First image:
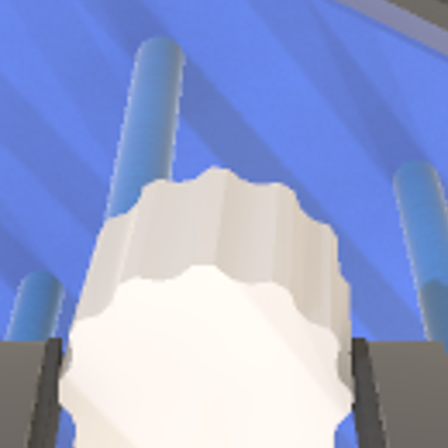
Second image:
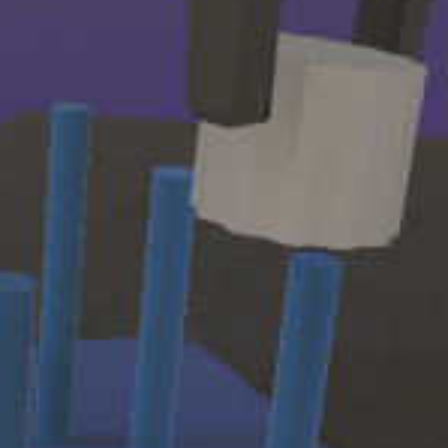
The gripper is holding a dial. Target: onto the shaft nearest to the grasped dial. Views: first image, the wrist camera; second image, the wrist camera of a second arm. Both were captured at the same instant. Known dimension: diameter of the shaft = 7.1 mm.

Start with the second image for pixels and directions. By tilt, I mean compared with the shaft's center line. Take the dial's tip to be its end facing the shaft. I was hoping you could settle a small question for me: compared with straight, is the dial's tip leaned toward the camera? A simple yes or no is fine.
Yes

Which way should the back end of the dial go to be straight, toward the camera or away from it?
Toward the camera, by 2°.

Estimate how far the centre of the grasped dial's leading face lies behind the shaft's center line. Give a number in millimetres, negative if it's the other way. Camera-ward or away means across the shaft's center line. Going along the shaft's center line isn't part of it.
-9
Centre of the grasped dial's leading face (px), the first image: (218, 288)
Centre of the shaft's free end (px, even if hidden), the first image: (128, 265)
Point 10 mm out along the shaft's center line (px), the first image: (122, 309)
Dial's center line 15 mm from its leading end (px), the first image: (208, 362)
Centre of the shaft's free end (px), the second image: (316, 260)
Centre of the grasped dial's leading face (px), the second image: (294, 218)
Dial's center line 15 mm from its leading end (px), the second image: (312, 102)
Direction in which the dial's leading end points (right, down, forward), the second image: [-0.16, 0.93, 0.32]
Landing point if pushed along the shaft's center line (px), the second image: (287, 278)
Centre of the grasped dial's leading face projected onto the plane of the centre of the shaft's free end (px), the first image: (219, 253)
